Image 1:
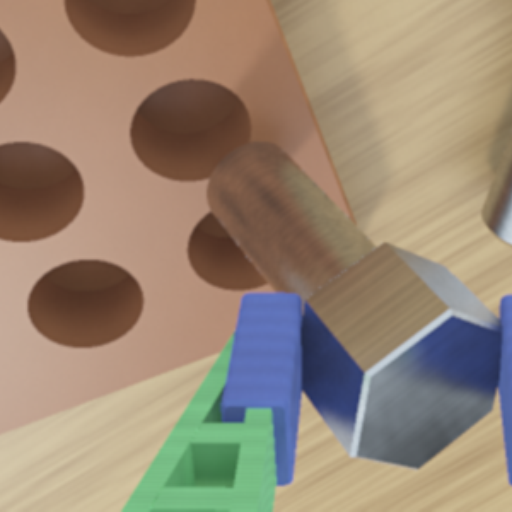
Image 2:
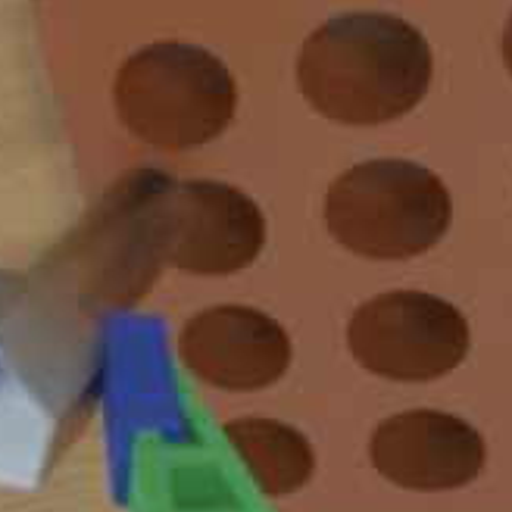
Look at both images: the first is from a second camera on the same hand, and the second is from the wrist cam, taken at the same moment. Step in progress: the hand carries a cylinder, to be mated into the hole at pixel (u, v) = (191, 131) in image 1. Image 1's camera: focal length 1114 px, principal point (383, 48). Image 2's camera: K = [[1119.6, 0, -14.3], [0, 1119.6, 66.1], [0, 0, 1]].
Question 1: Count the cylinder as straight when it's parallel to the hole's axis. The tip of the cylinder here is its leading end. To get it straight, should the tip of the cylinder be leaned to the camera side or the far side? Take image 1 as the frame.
Lean it 2° to the far side.

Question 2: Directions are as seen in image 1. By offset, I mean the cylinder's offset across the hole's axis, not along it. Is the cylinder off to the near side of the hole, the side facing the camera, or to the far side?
far

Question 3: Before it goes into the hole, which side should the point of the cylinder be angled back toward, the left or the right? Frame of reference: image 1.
It should be angled back toward the right.

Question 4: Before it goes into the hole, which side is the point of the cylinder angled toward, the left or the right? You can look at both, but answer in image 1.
It's angled toward the left.

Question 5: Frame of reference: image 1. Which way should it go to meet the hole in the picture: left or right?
Left

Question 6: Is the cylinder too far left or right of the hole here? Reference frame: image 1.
right
